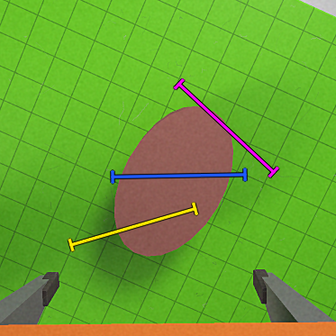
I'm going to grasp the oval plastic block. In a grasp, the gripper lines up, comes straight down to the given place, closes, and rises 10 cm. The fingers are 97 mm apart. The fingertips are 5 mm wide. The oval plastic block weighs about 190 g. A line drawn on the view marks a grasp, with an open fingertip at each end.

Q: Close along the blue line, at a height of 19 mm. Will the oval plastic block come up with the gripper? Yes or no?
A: Yes
